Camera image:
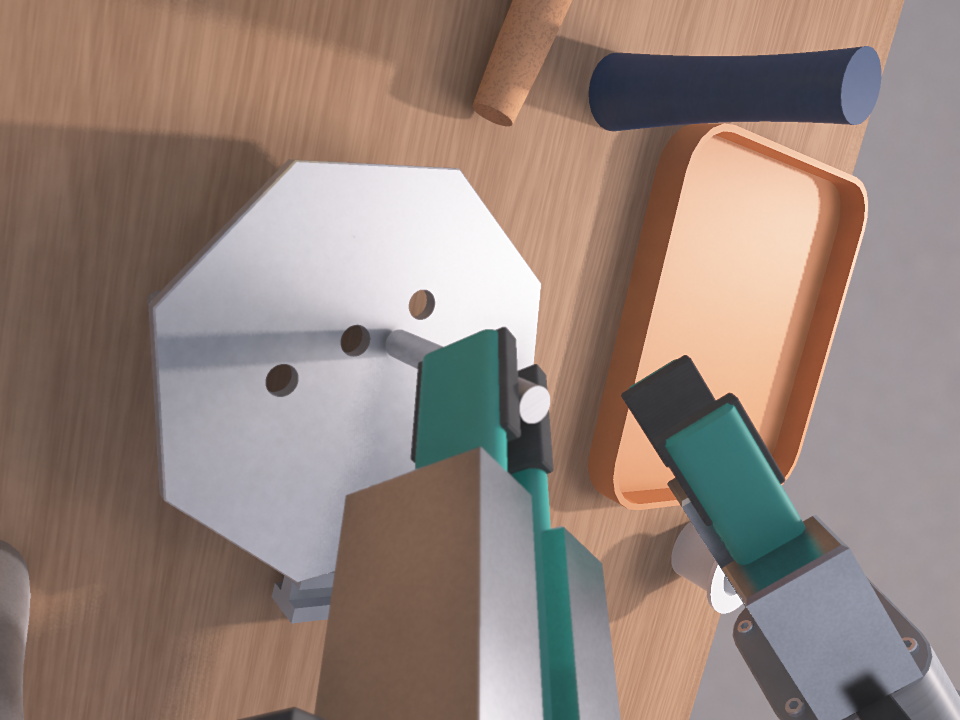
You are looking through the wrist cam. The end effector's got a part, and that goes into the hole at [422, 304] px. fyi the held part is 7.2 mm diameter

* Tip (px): (398, 343)
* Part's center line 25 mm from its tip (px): (451, 367)
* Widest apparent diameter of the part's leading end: 29 px
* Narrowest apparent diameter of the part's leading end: 25 px
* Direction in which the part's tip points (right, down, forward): [-0.56, -0.23, 0.79]
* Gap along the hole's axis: 2 mm
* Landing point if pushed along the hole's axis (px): (395, 342)
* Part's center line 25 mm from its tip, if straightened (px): (455, 370)
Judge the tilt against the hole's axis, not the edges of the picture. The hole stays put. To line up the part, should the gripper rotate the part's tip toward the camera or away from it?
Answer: Rotate the tip 3° toward the camera.
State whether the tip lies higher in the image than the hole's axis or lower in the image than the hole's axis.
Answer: Lower
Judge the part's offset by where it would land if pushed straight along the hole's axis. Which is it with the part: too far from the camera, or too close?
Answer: Too close to the camera, 3 mm.
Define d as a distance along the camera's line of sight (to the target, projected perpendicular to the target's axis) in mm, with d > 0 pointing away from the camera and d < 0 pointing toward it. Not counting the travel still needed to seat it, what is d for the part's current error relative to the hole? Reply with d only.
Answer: -3
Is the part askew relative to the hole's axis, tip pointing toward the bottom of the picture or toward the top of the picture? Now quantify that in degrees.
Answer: 1 deg down
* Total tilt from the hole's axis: 3 deg
